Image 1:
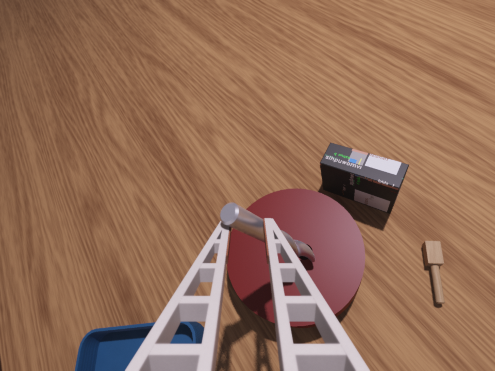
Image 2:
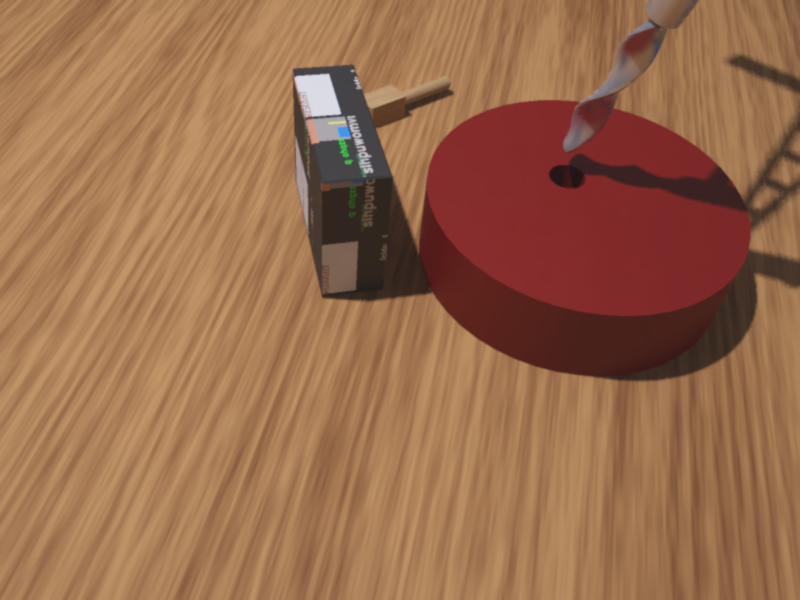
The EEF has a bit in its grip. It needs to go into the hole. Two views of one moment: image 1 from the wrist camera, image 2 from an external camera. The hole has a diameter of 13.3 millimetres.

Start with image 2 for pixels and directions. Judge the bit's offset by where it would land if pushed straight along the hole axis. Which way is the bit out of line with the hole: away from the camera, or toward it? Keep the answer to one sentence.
It is out of line away from the camera.
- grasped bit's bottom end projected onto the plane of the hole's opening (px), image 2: (565,162)
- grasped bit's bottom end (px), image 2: (571,141)
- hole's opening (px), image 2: (567,176)
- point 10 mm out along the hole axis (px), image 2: (573,154)
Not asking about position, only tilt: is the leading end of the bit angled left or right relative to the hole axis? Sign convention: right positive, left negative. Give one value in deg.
-15.4
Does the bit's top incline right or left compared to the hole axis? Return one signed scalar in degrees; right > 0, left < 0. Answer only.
+15.4
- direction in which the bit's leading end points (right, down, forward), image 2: [-0.28, 0.47, 0.84]
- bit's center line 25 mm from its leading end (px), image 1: (296,248)
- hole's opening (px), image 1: (304,251)
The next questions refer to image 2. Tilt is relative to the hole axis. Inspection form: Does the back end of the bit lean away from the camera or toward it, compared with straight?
The back end leans 7.9° toward the camera.
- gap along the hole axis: 0.009 m
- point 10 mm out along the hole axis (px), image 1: (302,248)
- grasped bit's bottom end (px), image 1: (310,255)
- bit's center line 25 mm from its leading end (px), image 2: (606,93)
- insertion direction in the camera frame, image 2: [-0.07, 0.67, 0.74]
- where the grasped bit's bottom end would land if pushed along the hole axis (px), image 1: (311,258)
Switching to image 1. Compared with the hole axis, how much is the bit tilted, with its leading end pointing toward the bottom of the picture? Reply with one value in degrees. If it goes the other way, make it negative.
-0.7
